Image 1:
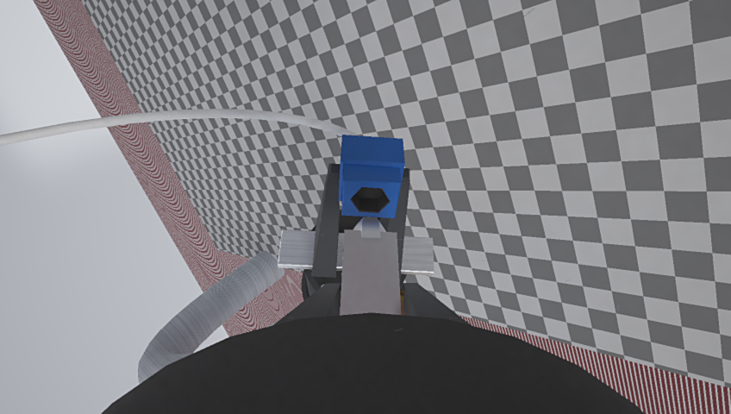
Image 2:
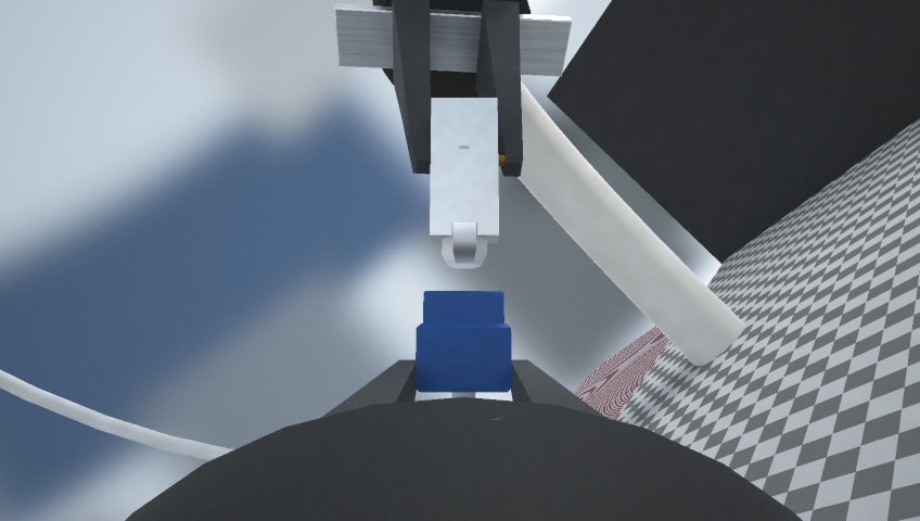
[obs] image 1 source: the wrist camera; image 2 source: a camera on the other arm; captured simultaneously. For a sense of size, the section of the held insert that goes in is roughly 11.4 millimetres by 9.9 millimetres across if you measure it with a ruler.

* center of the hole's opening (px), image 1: [370, 200]
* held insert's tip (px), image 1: [369, 224]
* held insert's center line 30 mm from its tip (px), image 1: [369, 299]
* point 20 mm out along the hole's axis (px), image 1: [370, 245]
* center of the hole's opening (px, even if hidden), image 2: [463, 295]
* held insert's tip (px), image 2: [464, 266]
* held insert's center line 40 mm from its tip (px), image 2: [464, 118]
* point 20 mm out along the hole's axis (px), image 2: [463, 220]
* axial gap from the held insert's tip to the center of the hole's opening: 7 mm
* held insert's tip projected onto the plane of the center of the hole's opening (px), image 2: [464, 293]
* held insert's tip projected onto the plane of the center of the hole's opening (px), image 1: [369, 209]

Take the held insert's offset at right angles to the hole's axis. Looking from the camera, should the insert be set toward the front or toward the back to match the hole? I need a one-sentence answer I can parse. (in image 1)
It should be set toward the front.

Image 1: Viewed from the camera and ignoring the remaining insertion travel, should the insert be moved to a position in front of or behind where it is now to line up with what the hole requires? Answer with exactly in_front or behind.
in_front

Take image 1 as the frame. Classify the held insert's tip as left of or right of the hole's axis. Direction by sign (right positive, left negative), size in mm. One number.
0
